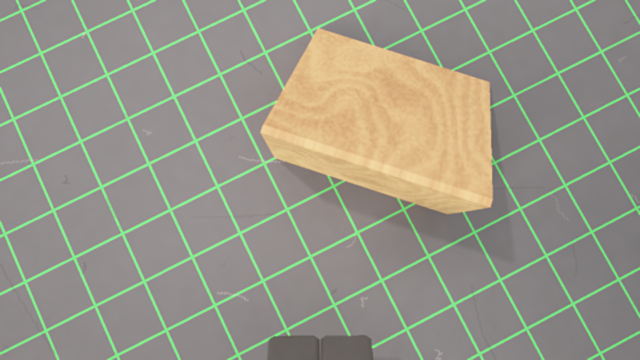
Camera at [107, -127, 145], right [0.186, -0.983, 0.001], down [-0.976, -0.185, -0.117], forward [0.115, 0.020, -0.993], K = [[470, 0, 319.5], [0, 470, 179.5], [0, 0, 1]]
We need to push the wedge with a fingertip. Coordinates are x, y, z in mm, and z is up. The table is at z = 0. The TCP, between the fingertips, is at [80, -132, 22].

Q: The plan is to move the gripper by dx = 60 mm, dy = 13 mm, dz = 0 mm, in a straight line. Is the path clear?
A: No.
